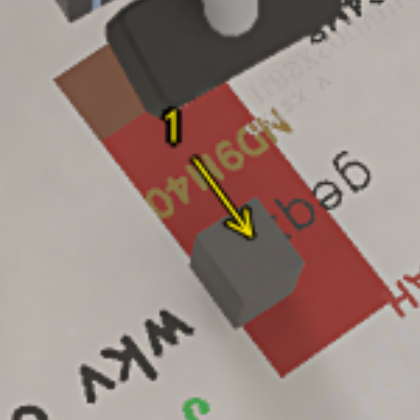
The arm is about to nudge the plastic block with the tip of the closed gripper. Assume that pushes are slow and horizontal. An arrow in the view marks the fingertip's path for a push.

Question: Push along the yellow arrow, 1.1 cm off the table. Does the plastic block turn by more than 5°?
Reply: Yes
